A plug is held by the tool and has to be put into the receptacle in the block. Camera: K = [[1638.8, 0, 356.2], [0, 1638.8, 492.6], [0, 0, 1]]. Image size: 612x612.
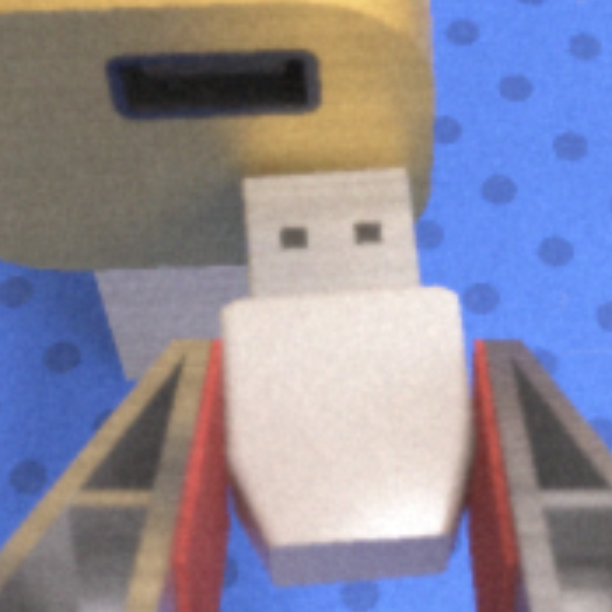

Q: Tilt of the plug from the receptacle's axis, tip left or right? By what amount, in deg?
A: left, 3°
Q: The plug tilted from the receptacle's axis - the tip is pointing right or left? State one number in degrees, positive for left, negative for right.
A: 3
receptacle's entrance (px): (215, 85)
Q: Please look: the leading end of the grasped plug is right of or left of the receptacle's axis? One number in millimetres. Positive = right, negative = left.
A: 7.7
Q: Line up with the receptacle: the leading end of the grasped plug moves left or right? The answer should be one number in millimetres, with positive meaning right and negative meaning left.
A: -7.7
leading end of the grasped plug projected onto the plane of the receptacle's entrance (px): (325, 183)
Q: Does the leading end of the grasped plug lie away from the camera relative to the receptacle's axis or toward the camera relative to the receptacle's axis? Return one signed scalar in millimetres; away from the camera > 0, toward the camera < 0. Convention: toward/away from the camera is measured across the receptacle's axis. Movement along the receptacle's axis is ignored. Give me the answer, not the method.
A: 11.1
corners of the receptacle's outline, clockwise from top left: (117, 64), (305, 57), (308, 105), (128, 111)
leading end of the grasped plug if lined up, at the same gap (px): (214, 91)
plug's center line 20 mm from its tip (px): (347, 427)
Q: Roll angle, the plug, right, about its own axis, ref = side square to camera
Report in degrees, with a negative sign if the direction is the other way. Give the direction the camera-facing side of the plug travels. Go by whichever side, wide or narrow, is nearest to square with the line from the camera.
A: 2
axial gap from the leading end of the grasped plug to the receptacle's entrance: 0.5 mm
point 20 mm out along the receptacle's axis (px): (212, 341)
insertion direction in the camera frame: [-0.03, -0.91, 0.42]
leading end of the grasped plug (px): (325, 189)
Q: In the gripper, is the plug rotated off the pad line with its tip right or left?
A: left
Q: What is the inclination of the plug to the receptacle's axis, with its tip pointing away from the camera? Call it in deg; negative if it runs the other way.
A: 1
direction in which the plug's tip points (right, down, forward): [-0.08, -0.90, 0.44]
